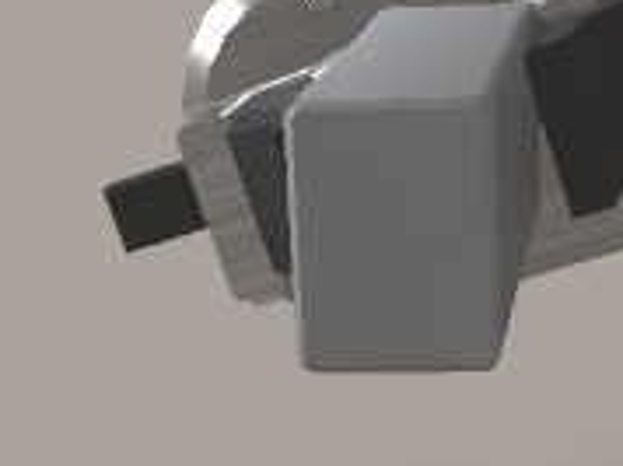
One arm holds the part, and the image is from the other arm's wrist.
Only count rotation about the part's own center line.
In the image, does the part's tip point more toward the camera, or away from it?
Toward
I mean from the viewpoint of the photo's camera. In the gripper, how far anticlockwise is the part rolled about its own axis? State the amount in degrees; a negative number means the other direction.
-16
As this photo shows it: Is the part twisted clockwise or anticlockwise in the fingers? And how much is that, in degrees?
Clockwise, 16 deg
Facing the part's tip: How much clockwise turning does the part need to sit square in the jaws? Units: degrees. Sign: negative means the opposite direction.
-16
